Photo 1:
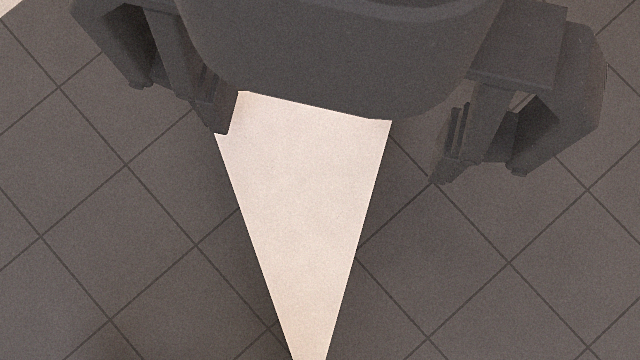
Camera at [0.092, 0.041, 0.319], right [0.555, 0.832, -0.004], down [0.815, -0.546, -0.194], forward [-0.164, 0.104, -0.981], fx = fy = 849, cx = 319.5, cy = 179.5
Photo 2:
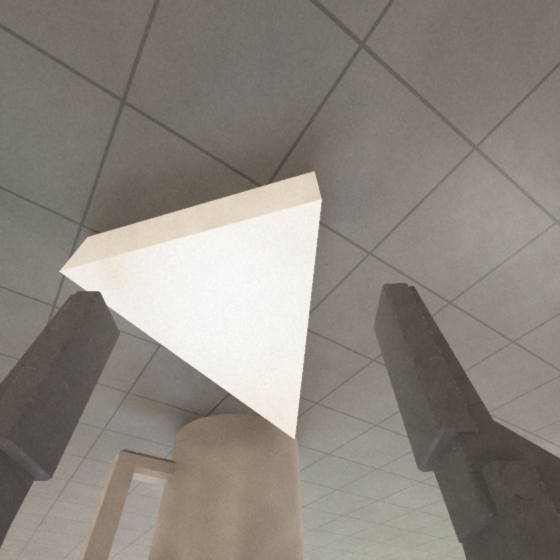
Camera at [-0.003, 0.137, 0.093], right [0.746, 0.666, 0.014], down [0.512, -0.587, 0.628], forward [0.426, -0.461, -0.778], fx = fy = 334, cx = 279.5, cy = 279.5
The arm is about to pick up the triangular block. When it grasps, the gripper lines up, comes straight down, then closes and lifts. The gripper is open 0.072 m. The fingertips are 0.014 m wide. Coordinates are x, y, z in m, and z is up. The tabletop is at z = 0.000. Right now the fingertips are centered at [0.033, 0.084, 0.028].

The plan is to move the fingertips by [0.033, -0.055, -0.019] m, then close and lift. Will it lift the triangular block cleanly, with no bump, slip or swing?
Yes

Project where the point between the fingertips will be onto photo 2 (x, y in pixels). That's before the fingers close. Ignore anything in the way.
[230, 384]
